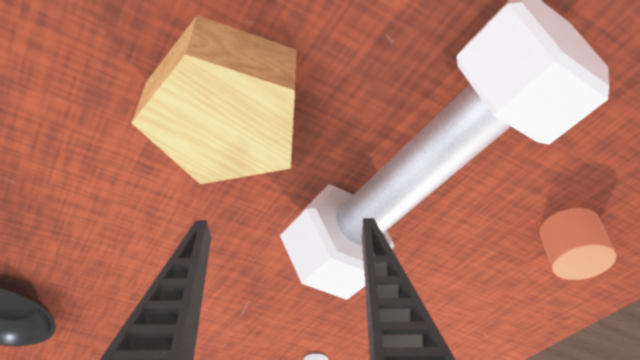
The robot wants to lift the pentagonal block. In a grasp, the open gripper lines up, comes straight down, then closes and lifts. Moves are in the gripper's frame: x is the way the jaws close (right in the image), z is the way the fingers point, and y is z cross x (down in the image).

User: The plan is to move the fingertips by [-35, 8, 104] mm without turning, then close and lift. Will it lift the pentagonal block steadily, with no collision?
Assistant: No.

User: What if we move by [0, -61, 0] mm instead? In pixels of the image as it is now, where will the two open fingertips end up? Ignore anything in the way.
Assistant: [152, 9] and [376, 6]

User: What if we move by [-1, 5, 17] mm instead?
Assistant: [215, 191] and [352, 189]

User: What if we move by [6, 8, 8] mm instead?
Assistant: [239, 225] and [380, 224]

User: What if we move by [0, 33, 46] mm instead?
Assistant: [241, 184] and [350, 183]

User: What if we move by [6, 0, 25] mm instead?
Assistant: [242, 161] and [379, 159]

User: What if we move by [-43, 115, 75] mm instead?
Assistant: [181, 256] and [259, 255]

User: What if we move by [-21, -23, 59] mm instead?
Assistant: [154, 26] and [284, 24]
